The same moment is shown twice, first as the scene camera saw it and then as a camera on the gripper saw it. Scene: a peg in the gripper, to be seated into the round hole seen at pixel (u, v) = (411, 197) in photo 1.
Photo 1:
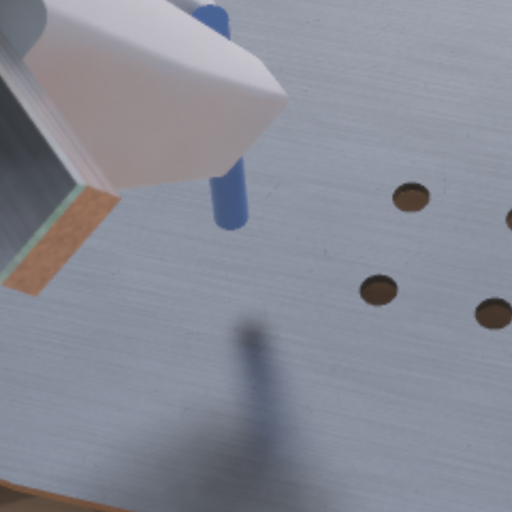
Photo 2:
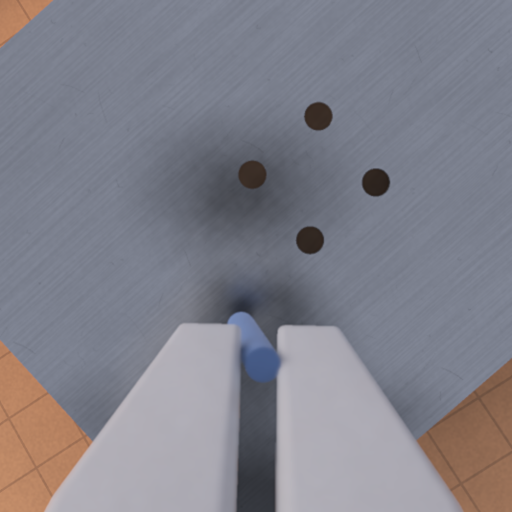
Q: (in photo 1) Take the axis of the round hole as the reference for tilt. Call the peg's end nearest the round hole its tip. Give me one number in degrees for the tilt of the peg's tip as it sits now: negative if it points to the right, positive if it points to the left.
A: +2°
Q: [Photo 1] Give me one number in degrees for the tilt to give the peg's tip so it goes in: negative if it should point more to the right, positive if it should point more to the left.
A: -2°
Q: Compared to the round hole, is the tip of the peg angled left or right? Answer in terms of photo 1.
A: Left.
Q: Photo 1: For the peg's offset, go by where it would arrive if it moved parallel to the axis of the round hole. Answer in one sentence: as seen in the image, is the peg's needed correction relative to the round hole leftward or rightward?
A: Its needed correction is rightward.
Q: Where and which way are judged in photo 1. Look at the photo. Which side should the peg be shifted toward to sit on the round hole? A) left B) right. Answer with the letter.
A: B
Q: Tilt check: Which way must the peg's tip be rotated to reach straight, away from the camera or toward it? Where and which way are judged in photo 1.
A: The tip must be rotated 4° toward the camera.
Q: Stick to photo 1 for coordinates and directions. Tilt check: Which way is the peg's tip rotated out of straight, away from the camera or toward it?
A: The tip is rotated 4° away from the camera.
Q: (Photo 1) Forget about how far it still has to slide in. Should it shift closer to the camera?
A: No
